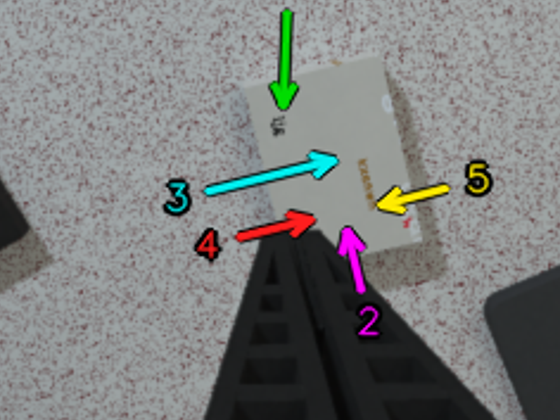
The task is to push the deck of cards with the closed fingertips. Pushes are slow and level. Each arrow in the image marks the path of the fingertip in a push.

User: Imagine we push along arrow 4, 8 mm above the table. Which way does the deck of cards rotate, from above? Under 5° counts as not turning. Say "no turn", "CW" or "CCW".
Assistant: CCW
